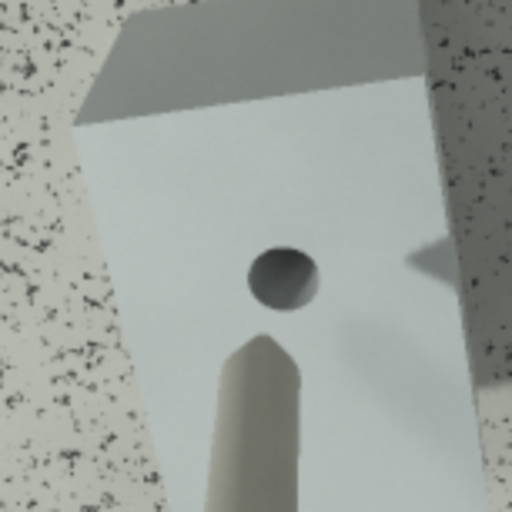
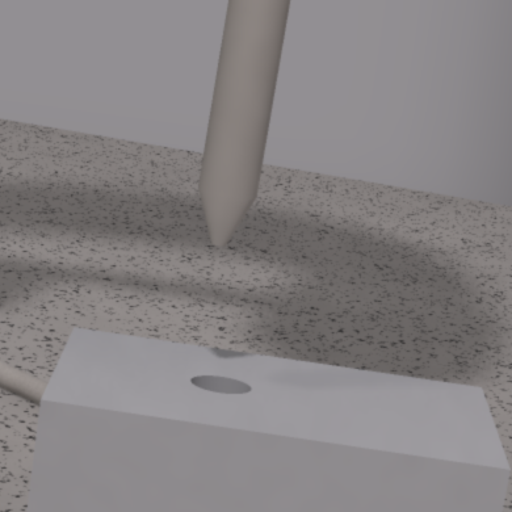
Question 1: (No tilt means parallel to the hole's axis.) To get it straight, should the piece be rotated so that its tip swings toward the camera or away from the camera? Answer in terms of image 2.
Away from the camera
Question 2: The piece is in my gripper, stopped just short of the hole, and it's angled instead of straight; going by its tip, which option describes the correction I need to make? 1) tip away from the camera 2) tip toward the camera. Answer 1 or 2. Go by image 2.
1
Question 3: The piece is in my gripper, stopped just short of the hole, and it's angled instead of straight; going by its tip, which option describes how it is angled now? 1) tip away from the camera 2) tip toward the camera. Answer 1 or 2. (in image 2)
2
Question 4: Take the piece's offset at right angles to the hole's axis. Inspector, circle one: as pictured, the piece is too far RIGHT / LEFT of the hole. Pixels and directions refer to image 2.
Left
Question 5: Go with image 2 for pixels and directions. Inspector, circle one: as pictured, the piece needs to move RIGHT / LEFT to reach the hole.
Right
